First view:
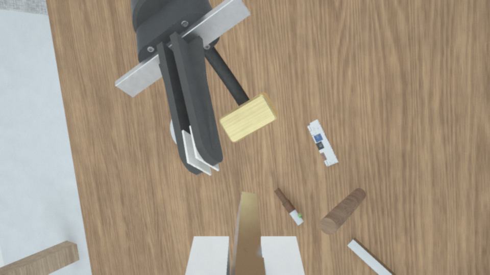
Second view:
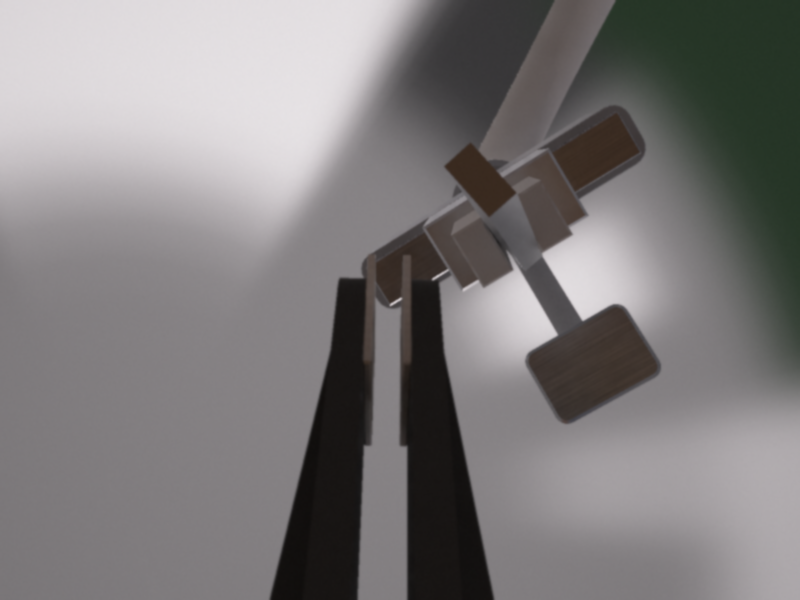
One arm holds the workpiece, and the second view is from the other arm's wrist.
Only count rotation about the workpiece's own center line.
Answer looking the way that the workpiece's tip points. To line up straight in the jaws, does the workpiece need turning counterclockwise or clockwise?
Counterclockwise
